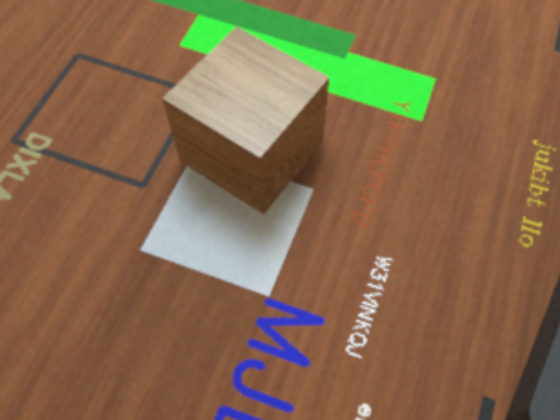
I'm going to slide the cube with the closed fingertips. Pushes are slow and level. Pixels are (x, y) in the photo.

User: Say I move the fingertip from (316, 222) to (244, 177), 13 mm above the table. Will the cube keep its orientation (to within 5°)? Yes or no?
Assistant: No

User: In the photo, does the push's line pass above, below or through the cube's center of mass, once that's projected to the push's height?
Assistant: Below it

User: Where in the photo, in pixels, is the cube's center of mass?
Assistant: (250, 121)

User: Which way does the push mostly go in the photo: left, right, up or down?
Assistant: left
